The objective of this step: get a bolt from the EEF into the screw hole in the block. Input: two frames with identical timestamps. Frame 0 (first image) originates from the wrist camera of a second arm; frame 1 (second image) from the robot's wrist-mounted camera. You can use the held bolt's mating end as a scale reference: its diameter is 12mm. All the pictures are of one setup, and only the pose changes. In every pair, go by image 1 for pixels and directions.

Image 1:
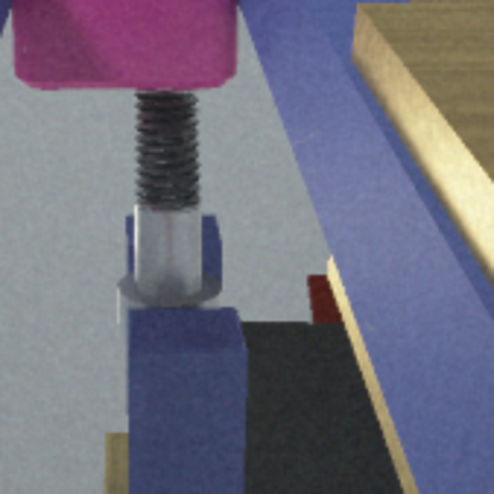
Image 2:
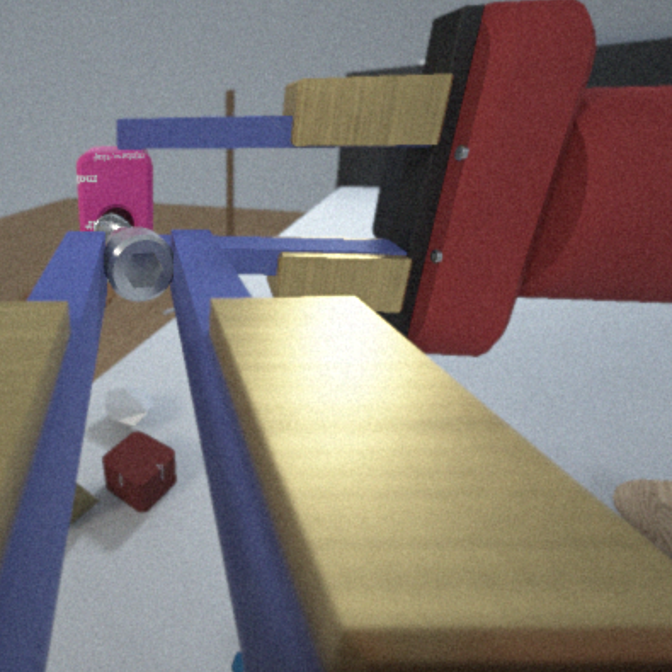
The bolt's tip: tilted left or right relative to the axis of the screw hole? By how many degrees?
left, 1 degree

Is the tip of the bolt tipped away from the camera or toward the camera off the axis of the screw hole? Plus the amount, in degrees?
away, 14 degrees

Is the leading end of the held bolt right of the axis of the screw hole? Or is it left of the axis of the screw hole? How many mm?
right, 0.3 mm
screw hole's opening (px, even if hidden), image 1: [164, 66]
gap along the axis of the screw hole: 4.5 mm

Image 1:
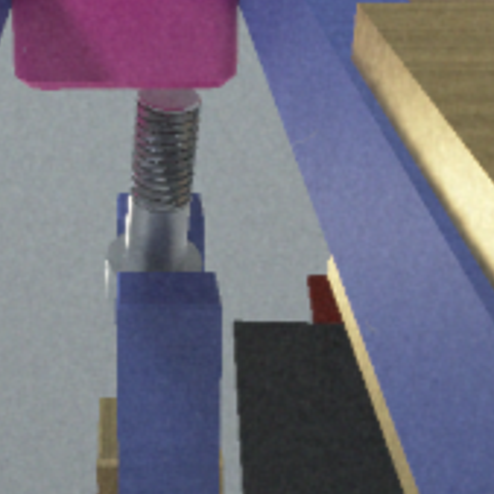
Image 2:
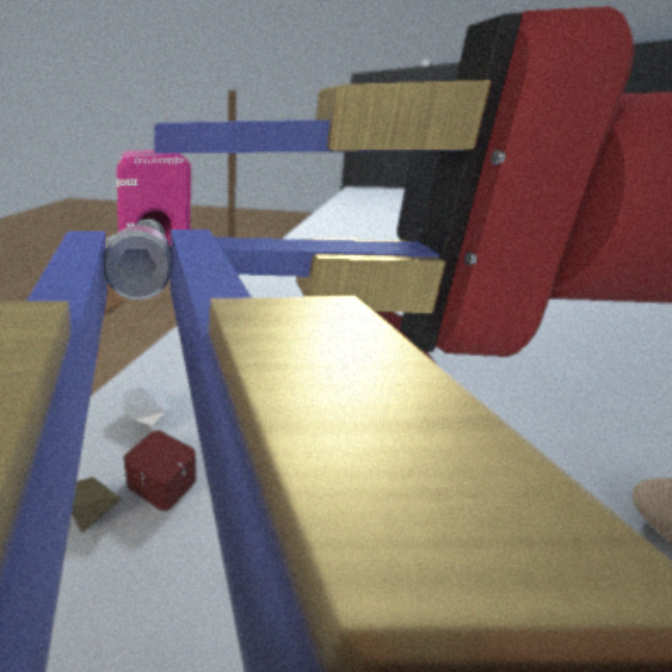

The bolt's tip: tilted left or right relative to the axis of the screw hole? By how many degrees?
right, 4 degrees

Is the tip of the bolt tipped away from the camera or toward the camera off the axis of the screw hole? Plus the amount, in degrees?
toward, 5 degrees

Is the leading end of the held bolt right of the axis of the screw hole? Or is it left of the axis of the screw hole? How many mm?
right, 0.9 mm
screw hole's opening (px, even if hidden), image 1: [164, 66]
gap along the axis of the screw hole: 6.3 mm

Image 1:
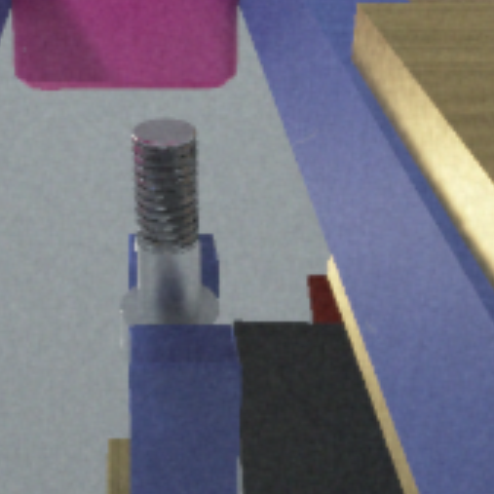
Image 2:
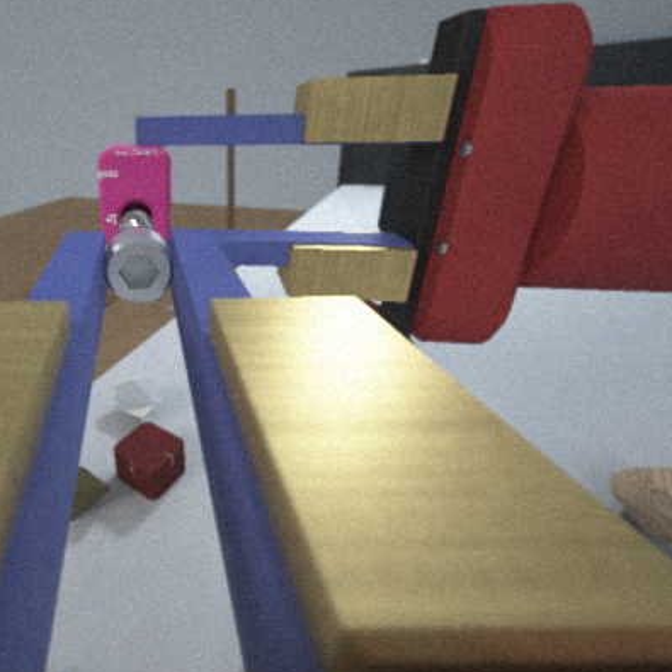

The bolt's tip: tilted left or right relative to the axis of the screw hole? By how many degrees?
left, 2 degrees

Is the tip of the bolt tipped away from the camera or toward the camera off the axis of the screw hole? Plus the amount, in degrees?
away, 1 degree

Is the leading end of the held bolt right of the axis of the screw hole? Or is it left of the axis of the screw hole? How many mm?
0.0 mm
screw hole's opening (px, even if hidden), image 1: [164, 66]
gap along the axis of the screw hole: 12.0 mm
